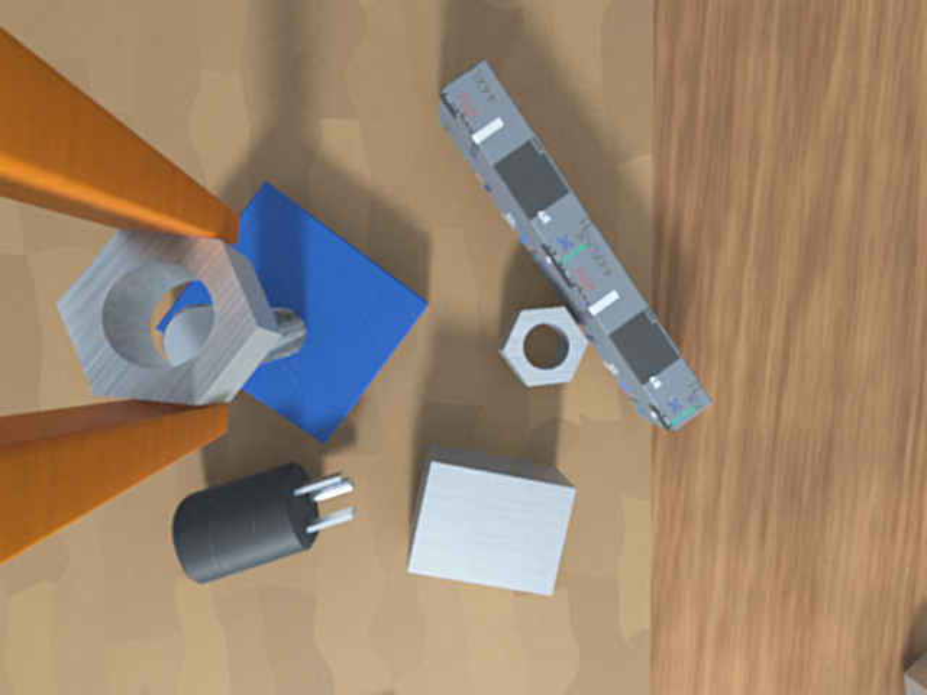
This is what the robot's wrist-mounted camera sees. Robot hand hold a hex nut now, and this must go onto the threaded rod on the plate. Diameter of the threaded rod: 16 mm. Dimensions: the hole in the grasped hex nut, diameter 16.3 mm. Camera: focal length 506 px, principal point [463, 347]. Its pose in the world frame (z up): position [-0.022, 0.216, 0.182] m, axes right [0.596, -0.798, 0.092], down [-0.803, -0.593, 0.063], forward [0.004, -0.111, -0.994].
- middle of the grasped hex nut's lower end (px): [198, 325]
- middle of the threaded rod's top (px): [201, 342]
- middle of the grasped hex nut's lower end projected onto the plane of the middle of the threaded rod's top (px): [225, 324]

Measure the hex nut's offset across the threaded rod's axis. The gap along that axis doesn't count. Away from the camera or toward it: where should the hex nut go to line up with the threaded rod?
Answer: Away from it

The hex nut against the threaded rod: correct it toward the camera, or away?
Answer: away

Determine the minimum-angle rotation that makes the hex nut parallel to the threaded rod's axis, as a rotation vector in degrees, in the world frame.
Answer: [5, -6, 0]

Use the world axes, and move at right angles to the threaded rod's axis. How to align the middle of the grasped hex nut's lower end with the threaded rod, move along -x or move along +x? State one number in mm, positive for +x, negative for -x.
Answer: -6

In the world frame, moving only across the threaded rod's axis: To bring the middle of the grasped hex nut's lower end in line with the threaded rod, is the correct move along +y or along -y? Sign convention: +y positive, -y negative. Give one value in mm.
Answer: 2
